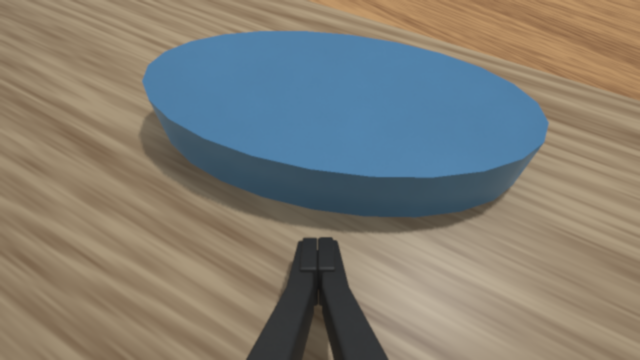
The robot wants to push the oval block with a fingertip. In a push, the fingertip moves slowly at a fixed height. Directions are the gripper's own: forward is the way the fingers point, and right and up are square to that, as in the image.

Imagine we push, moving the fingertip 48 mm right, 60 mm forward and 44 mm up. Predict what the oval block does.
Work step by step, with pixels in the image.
The push goes from (318, 254) to (415, 111).
In the image, it goes mostly up.
The center of mass is at (332, 115). Projected to the push's height, it's at (332, 126).
The push's line passes right of the center of mass.
Pushing up, right of the center of mass, turns it counterclockwise.
Answer: It slides, and turns counterclockwise by about 40° (seen from above).
